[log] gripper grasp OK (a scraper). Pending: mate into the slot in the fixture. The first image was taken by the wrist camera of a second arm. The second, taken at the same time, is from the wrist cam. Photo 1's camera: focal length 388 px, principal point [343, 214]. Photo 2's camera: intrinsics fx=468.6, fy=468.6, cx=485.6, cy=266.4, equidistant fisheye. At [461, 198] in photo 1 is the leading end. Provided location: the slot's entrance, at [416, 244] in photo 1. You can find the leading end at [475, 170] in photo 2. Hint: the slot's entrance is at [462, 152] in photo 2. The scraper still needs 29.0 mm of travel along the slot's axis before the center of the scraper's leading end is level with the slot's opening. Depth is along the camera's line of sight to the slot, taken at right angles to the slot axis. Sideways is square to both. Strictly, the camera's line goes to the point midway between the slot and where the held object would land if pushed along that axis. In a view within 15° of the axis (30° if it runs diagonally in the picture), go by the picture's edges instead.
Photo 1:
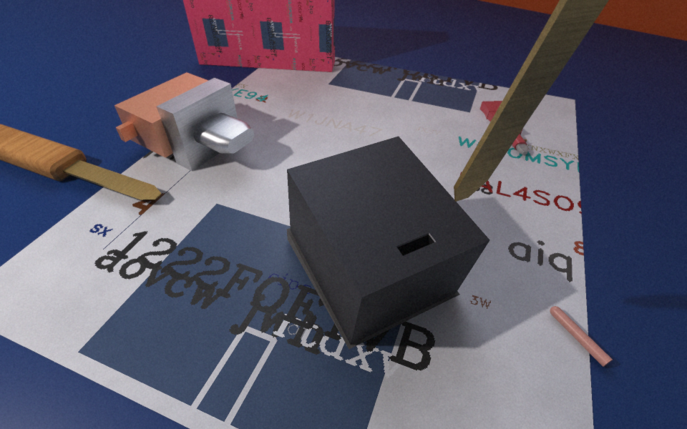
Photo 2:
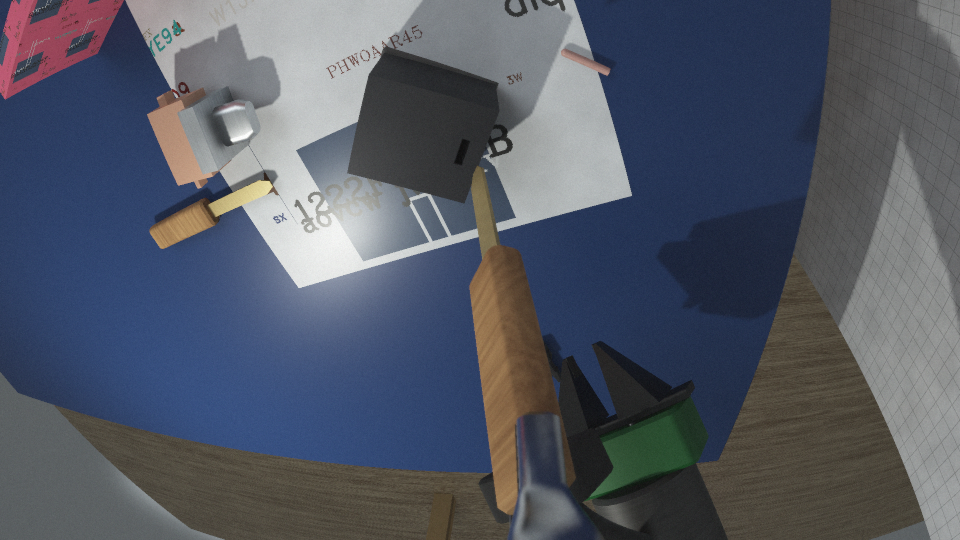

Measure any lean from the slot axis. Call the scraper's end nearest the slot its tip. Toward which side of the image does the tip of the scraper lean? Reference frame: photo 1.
Left
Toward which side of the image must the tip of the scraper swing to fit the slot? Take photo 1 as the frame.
Right
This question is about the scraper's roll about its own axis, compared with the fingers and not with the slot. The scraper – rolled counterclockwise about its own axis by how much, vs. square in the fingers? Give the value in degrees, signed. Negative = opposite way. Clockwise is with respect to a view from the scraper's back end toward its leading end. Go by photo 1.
-21
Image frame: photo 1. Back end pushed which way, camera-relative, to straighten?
Away from the camera.
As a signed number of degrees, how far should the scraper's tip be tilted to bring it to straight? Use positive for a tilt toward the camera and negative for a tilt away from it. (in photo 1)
+3°
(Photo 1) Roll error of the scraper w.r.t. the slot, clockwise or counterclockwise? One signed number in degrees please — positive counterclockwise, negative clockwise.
-3
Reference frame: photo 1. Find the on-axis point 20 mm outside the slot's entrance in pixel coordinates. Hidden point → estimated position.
[429, 211]
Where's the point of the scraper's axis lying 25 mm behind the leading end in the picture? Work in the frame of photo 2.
[481, 198]
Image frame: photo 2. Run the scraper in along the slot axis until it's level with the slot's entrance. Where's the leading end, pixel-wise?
[475, 144]
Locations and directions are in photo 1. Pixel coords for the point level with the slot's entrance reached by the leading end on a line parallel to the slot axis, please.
[438, 248]
